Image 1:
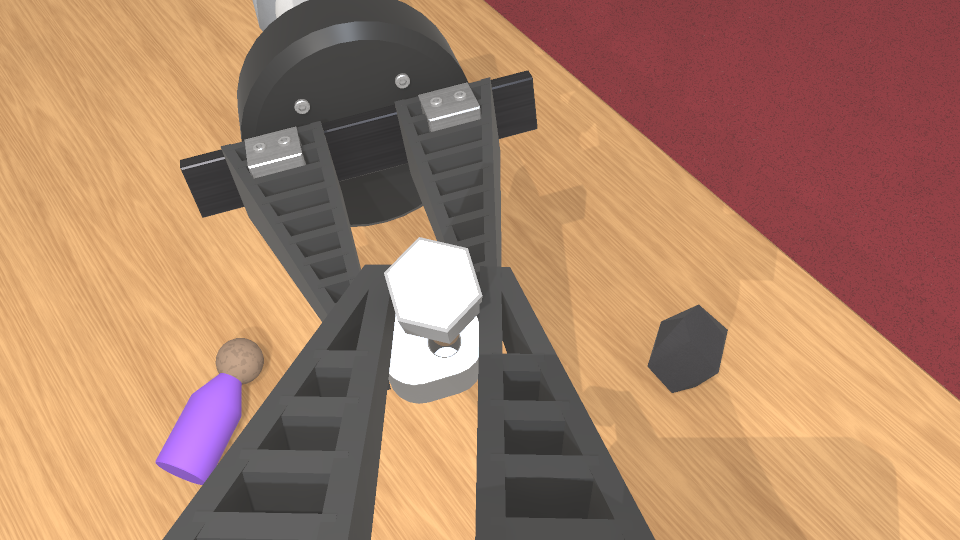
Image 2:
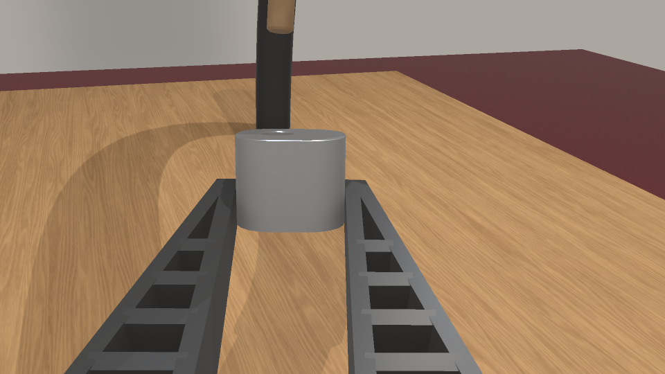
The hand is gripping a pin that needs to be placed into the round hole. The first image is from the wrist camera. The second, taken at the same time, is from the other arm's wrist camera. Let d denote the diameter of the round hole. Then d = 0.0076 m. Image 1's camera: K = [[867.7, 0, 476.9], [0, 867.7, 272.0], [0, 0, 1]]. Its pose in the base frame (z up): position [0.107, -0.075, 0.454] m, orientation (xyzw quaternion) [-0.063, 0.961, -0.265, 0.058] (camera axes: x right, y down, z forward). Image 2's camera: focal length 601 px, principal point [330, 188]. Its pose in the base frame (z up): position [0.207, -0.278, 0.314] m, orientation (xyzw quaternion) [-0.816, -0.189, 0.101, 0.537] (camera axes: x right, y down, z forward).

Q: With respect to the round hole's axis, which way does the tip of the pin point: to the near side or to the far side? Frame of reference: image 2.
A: Near side
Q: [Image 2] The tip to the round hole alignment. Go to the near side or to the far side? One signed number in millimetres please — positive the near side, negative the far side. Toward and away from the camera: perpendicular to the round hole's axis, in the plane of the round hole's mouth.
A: 4.6
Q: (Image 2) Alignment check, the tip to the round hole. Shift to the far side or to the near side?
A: Near side
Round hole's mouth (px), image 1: [444, 341]
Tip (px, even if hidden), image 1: [445, 332]
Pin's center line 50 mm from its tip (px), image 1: [435, 293]
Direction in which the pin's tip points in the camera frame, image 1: [-0.01, 0.19, 0.98]
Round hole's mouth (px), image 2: [277, 133]
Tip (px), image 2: [279, 31]
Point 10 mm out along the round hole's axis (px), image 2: [277, 89]
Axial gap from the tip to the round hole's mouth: 22.8 mm
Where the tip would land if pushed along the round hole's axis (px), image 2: [280, 130]
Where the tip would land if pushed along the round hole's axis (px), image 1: [448, 360]
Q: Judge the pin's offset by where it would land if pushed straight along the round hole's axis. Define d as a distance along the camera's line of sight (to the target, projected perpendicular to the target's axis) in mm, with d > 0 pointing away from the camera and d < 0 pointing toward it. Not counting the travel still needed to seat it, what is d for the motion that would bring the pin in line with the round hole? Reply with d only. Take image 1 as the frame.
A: 4.7
